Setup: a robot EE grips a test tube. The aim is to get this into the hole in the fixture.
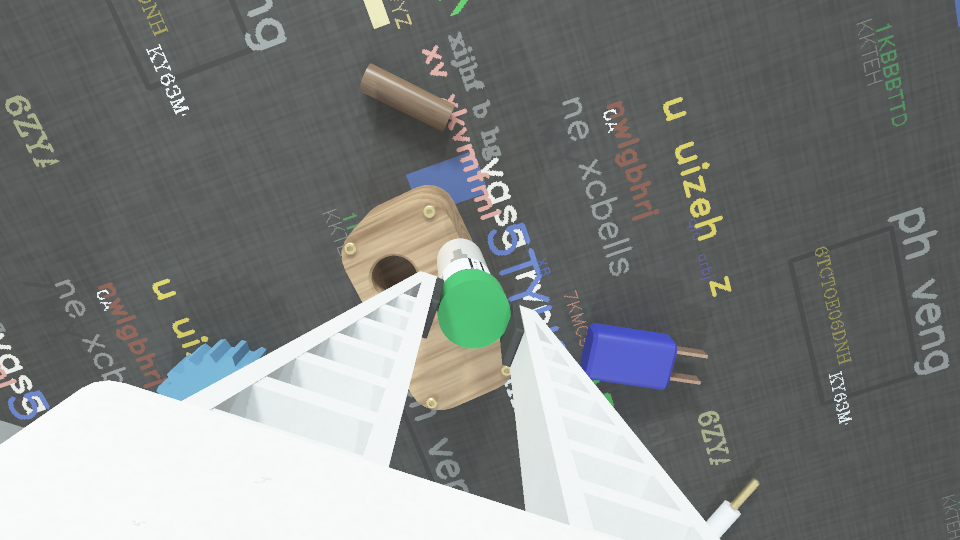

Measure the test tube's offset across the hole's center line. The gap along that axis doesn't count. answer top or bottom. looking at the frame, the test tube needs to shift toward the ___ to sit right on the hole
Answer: bottom
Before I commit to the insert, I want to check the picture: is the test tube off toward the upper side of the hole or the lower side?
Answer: It's off toward the upper side in the picture.
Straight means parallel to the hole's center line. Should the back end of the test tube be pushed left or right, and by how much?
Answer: Left, 4°
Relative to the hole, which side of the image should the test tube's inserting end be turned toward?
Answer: Right
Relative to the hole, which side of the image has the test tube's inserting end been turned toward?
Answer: Left
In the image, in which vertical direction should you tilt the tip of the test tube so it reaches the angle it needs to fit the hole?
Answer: Down
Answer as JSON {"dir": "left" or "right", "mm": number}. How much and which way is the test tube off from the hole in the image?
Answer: {"dir": "right", "mm": 23.6}
